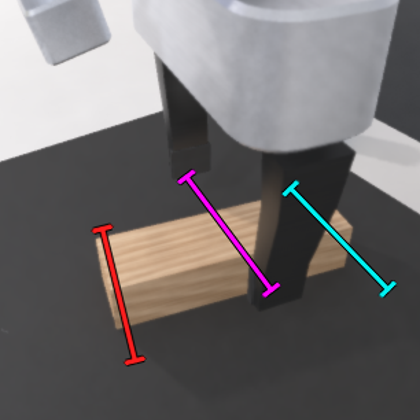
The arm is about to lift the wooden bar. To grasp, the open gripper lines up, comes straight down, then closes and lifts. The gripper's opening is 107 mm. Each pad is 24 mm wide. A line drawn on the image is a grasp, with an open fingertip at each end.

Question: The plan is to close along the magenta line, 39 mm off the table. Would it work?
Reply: No.
